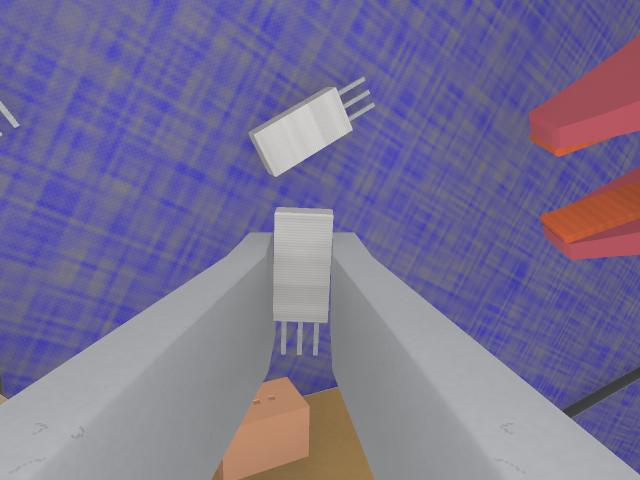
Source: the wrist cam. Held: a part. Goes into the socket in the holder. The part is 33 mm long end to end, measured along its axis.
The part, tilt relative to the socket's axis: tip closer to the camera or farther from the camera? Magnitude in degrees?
1.7° farther
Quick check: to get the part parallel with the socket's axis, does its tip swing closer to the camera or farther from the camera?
closer
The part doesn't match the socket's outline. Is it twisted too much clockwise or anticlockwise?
clockwise
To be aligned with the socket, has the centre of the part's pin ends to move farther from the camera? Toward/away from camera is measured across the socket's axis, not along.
no
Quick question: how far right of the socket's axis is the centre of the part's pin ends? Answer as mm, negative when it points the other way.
9.4
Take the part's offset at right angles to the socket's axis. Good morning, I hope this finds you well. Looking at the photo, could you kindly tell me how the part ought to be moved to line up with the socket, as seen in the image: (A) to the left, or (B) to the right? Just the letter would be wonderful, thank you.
A
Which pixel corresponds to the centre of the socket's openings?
[256, 401]
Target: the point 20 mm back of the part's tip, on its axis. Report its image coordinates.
[302, 269]
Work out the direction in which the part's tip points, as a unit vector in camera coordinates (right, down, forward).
[-0.04, 0.95, 0.32]
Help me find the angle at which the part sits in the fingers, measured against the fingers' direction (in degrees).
86.8
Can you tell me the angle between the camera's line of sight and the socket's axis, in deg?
55.0
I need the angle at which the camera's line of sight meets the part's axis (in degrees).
58.3
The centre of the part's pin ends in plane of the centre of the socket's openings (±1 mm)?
no
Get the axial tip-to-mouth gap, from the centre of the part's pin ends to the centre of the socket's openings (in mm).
11.4
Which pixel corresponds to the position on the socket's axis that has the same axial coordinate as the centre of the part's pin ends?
[256, 356]
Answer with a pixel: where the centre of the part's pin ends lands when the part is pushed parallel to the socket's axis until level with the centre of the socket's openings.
[298, 398]
